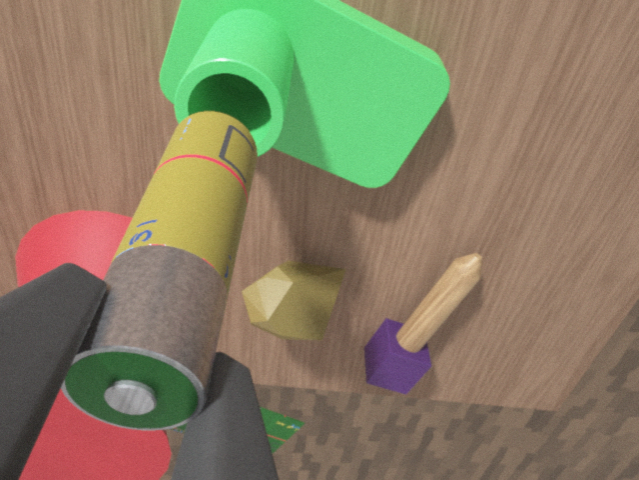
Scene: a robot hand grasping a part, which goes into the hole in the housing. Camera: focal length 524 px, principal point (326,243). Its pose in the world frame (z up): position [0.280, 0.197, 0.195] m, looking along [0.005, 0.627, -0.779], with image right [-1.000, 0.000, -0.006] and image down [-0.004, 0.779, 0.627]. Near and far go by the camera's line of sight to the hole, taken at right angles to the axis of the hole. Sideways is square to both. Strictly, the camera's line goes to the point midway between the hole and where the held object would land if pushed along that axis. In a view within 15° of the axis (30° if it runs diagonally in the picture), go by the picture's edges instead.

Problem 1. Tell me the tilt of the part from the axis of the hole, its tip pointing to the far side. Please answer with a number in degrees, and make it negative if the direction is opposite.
-1
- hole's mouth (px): (229,114)
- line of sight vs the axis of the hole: 27°
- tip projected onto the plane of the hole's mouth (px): (226,117)
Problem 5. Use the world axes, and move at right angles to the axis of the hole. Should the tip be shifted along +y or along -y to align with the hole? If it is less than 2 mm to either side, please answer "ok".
ok
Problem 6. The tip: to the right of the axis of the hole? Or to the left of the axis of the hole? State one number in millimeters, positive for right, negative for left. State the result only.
0
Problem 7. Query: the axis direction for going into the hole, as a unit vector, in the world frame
[0.00, 0.00, -1.00]
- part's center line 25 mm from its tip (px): (194,209)
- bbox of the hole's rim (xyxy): [187, 73, 271, 151]
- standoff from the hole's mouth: 18 mm
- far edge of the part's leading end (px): (204,182)
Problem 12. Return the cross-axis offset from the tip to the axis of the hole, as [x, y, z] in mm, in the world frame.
[-1.0, -1.1, 0.0]
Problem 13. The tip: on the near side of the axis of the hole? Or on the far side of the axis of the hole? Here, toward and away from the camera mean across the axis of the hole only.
far side
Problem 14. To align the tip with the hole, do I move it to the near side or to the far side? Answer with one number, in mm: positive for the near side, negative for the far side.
+1
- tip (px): (215,149)
